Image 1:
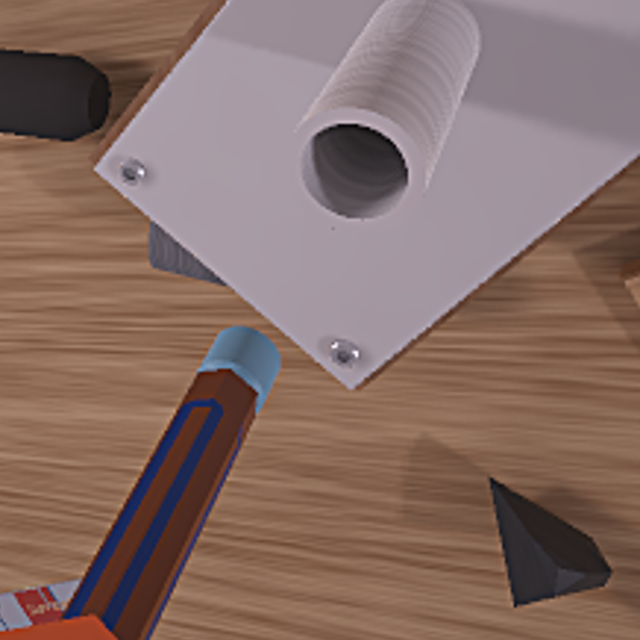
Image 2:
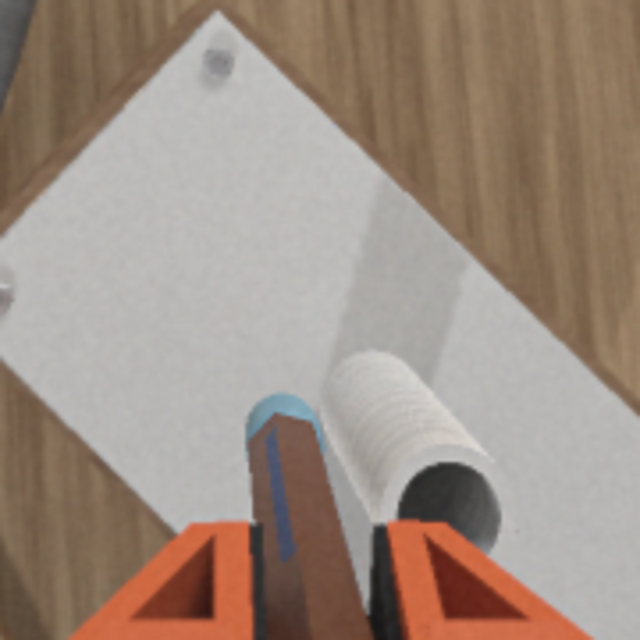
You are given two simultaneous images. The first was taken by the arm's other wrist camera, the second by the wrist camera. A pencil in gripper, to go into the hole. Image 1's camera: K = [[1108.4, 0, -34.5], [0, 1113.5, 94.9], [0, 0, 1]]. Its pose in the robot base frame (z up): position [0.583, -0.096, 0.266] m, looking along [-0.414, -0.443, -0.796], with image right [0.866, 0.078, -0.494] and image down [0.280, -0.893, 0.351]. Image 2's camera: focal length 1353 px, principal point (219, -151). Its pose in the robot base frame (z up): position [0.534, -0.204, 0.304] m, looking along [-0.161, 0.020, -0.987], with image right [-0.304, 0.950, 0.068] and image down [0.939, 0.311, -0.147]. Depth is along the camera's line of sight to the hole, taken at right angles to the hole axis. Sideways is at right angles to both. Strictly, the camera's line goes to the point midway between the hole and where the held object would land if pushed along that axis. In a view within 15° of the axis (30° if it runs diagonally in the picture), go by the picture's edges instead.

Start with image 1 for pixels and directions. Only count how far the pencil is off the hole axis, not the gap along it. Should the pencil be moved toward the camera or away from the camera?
toward the camera

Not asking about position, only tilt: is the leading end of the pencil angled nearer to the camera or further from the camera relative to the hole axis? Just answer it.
nearer

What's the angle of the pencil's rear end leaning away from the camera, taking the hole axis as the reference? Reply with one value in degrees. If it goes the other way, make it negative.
4.1

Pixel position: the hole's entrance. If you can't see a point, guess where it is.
(353, 171)

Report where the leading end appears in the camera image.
(250, 349)

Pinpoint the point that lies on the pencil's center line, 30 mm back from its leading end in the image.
(154, 534)

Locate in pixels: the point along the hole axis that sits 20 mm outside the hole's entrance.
(308, 255)

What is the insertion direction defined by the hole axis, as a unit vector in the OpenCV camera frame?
[0.49, -0.35, 0.80]

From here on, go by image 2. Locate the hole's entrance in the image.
(449, 517)

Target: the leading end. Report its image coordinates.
(281, 430)

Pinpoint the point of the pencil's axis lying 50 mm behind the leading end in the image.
(315, 615)

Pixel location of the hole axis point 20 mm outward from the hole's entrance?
(498, 588)

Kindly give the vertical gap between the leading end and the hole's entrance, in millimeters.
8.0 mm

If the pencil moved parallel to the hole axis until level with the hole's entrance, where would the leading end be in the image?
(273, 410)

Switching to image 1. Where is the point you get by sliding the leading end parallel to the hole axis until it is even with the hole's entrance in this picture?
(269, 314)
